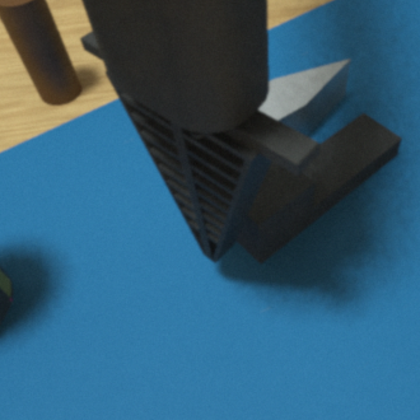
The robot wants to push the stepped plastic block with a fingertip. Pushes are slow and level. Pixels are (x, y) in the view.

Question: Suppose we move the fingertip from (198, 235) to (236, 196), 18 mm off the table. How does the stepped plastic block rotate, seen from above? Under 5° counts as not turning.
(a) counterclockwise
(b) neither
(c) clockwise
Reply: c
